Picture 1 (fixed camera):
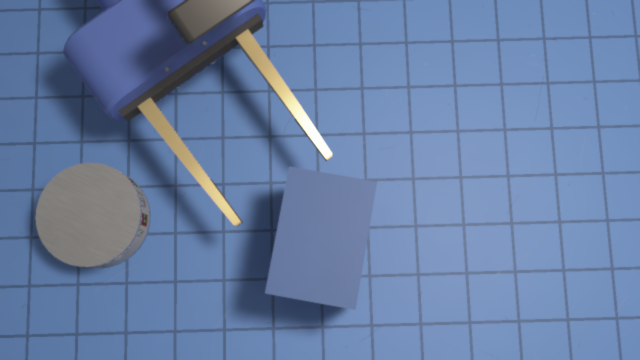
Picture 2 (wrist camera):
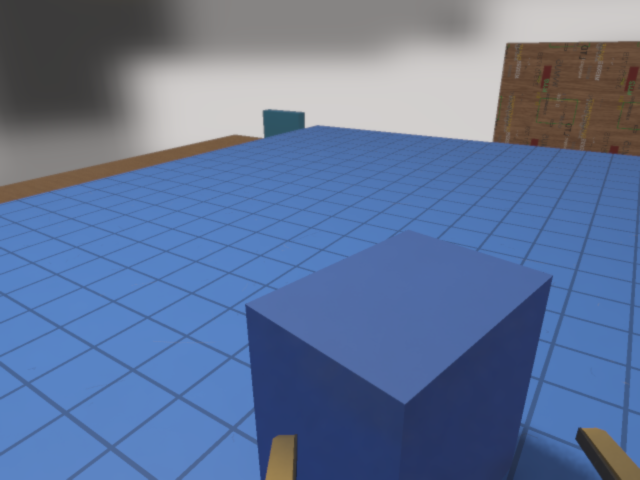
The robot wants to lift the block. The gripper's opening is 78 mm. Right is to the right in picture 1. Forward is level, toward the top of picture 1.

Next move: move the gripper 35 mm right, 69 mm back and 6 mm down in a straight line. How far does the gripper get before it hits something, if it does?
About 16 mm
